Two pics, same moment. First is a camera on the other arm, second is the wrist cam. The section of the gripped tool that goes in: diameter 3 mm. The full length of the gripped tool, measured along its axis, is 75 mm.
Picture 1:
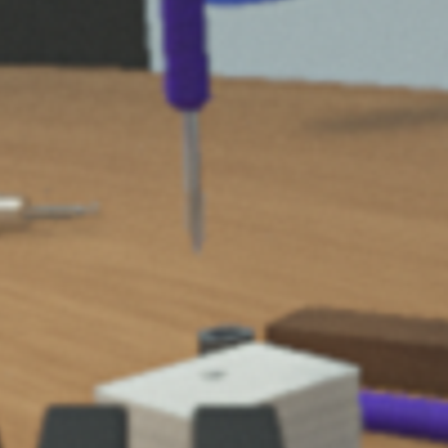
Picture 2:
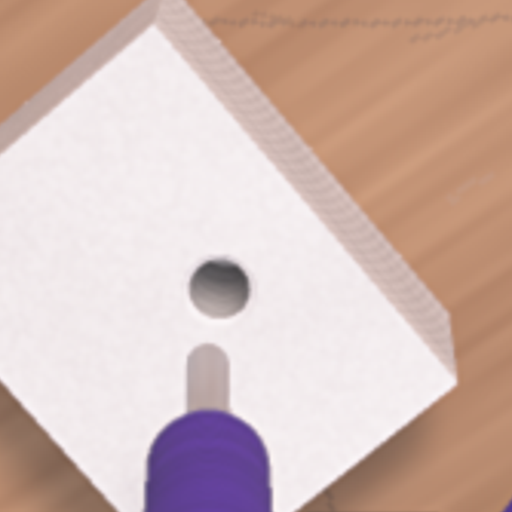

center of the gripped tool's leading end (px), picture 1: x=197, y=258
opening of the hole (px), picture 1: x=214, y=373
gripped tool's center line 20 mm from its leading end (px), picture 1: x=190, y=141
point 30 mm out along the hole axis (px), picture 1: x=202, y=204
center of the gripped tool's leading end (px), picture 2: x=207, y=345
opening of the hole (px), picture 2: x=219, y=291
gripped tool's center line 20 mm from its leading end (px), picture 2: x=208, y=433
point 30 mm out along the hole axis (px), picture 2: x=202, y=403
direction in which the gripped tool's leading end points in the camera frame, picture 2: [0.00, -0.37, 0.93]
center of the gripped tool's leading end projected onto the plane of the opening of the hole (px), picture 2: x=218, y=272
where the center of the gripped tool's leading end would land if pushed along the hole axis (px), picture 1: x=205, y=374

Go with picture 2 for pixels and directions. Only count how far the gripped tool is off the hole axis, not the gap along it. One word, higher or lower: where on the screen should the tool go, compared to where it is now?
lower

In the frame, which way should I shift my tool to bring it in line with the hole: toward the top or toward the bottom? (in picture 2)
bottom

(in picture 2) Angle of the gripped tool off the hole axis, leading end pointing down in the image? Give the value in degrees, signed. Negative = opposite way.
-0.8

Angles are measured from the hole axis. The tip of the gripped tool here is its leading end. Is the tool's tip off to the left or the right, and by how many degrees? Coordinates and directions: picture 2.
The left, 2.4°

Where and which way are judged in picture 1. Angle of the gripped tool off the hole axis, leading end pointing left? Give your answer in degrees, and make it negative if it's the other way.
0.9

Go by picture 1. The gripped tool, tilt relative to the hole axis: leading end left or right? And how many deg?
0.9° left
